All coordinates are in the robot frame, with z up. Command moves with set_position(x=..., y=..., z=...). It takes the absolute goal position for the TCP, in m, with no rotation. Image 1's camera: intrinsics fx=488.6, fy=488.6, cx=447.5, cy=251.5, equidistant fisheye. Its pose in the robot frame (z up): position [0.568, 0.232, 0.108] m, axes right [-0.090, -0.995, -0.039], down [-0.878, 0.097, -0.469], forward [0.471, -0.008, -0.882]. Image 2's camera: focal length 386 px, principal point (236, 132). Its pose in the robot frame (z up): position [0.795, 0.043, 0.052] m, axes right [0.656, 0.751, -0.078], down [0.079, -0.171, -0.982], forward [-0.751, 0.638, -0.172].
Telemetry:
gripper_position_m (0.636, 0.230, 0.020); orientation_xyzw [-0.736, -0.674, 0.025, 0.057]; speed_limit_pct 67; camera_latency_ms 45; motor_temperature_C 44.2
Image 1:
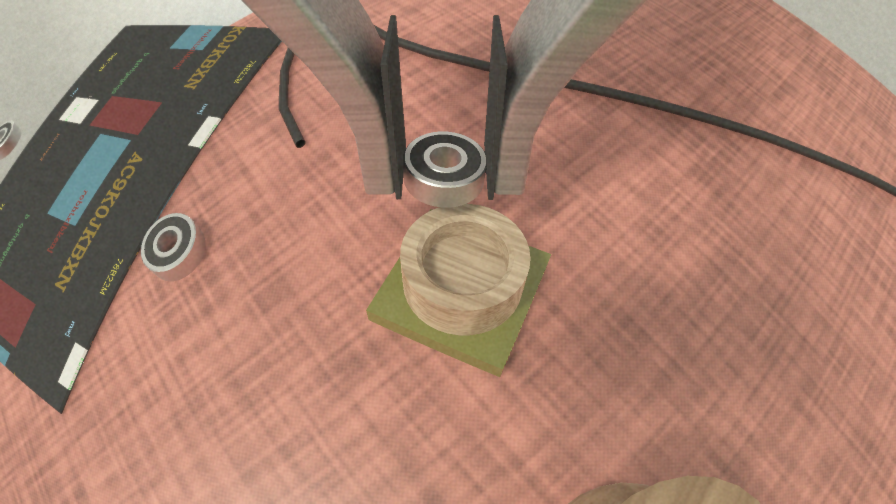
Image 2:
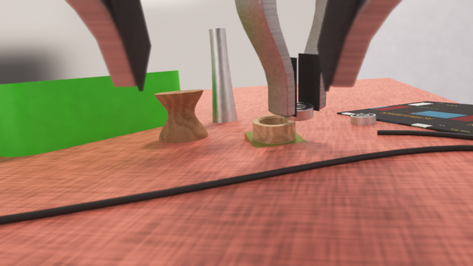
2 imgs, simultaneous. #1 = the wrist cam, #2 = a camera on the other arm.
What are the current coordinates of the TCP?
(0.636, 0.230, 0.020)
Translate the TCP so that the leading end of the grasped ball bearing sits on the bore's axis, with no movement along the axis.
set_position(x=0.618, y=0.227, z=0.022)
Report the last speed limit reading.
67%
